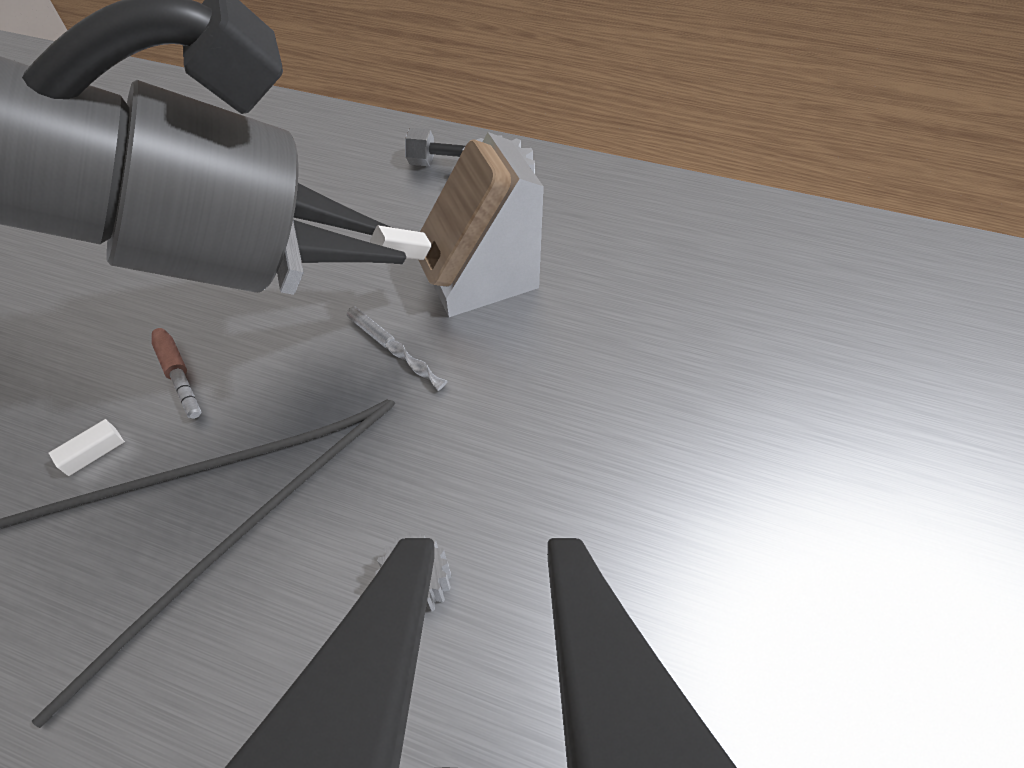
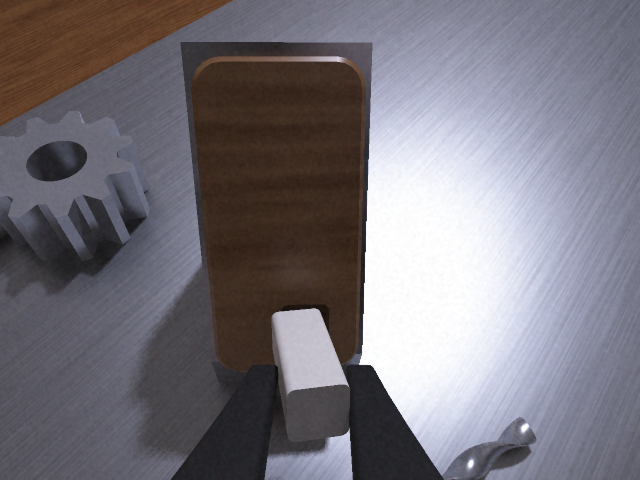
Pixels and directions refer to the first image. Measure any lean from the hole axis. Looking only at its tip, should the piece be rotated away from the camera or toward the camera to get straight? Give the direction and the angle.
Toward the camera, 5°
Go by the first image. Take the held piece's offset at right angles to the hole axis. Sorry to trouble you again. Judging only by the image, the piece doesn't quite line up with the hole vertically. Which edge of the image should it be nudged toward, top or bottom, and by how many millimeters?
Bottom, 3.4 mm
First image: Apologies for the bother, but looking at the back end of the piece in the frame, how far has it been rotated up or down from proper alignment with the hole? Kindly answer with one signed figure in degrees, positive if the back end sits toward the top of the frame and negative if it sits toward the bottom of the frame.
-3°
